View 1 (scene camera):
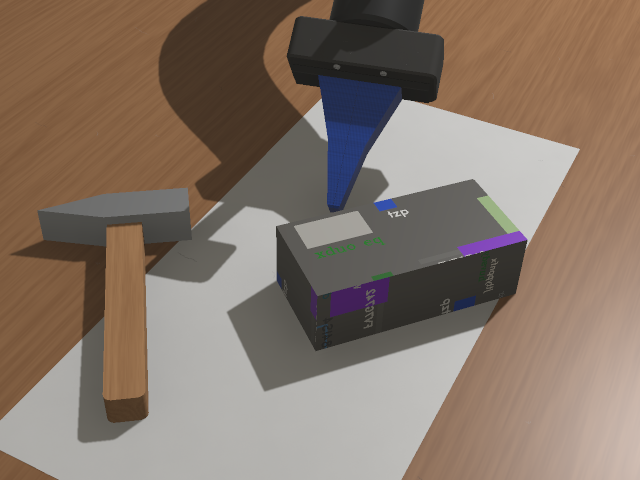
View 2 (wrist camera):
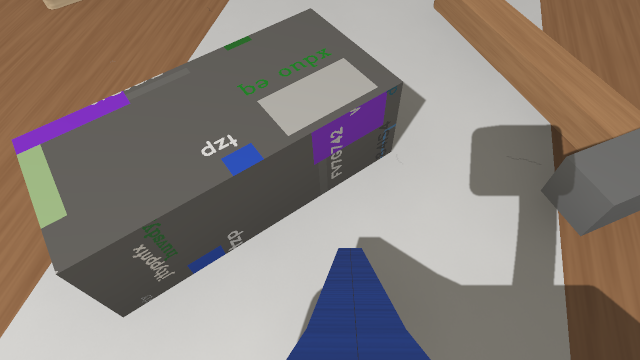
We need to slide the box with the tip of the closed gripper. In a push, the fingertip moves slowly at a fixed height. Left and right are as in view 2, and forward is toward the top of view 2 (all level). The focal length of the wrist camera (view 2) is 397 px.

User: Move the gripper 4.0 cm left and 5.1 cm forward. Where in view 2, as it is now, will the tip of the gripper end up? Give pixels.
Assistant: [259, 164]

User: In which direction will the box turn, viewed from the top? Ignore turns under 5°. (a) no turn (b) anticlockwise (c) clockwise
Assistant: b

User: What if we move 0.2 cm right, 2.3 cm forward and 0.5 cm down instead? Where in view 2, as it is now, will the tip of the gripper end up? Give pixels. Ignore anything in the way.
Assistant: [352, 219]

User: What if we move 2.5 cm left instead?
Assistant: [286, 265]
